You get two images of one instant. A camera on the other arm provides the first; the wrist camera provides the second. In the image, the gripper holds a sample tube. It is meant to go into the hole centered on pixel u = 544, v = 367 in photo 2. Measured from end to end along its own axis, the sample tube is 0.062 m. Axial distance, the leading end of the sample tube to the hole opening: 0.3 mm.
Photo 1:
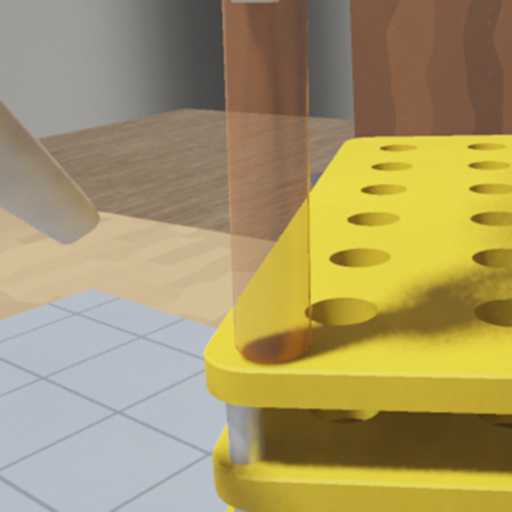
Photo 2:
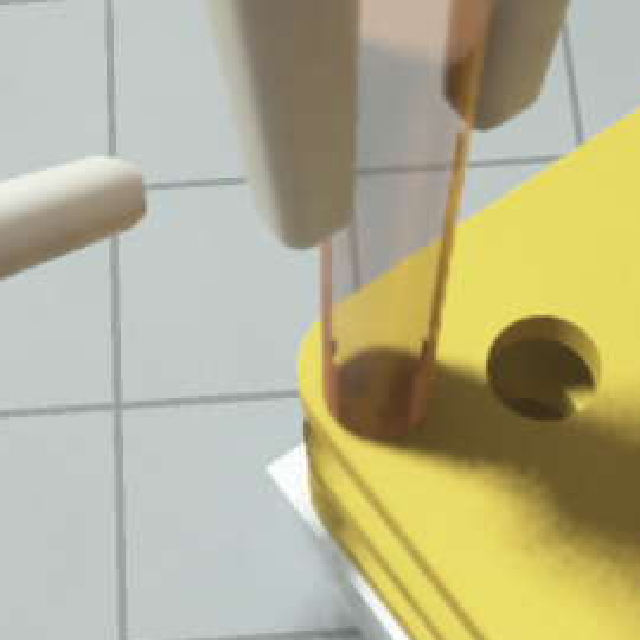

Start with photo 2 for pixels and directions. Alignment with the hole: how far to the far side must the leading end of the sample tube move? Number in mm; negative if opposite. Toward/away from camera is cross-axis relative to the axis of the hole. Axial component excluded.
5
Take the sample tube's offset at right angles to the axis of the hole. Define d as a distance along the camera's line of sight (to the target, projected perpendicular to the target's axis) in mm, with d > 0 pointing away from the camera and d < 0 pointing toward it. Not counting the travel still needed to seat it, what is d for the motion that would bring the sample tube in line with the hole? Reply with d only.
5
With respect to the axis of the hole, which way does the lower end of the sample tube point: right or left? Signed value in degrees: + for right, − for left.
-1
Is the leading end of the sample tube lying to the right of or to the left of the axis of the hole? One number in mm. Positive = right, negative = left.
-15
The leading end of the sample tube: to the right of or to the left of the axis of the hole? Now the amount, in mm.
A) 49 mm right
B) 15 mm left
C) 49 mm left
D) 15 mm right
B
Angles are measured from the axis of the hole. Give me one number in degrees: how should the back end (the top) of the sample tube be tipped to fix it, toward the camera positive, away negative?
-2°
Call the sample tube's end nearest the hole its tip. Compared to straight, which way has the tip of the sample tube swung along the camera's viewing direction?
Away from the camera
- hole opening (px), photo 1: (341, 310)
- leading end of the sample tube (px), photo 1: (273, 348)
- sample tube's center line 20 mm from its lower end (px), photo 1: (269, 204)
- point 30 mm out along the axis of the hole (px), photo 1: (332, 110)
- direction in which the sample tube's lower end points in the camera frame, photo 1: [0.00, 0.97, 0.23]
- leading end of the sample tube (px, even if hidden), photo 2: (375, 391)
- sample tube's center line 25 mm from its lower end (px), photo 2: (383, 277)
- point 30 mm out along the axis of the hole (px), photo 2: (583, 210)
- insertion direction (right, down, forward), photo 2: [0.02, 0.36, 0.93]
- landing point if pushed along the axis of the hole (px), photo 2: (375, 393)
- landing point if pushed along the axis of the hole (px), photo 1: (273, 350)
